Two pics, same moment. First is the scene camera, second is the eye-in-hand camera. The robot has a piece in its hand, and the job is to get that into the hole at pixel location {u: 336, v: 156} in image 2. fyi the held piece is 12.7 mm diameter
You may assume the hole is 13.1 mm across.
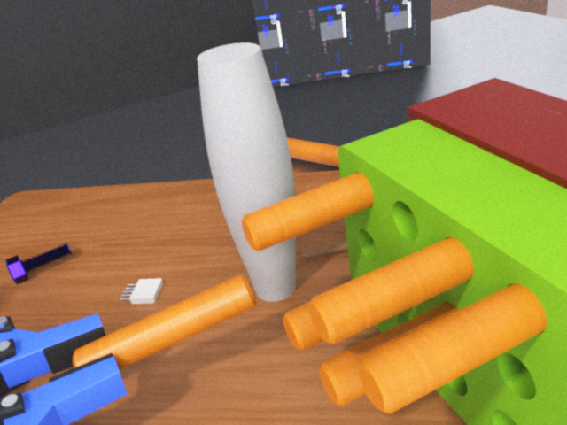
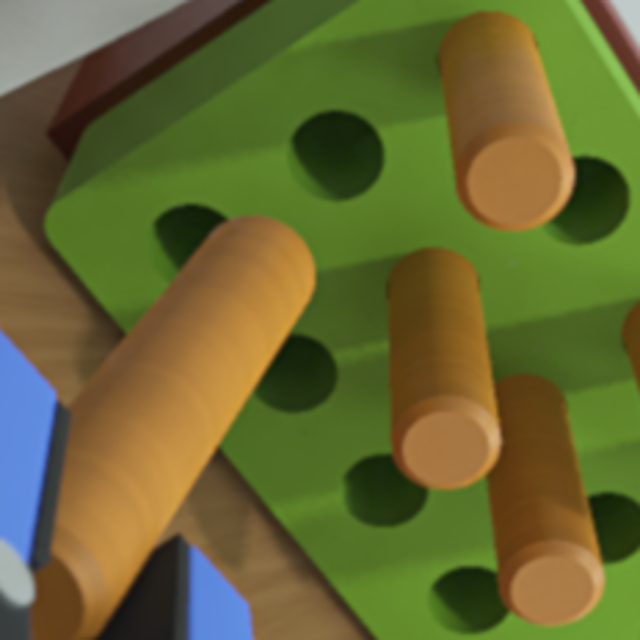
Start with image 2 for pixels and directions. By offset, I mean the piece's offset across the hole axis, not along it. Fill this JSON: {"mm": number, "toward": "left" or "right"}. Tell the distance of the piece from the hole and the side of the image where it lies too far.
{"mm": 7.7, "toward": "left"}

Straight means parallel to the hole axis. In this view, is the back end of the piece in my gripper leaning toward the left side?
Yes

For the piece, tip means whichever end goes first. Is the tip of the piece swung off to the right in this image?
Yes.

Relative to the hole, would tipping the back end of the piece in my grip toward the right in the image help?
Yes

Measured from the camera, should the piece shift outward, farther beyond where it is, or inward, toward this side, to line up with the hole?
Outward

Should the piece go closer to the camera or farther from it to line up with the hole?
Farther

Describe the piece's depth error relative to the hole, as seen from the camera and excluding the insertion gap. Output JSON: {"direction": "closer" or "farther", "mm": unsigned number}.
{"direction": "closer", "mm": 3.2}
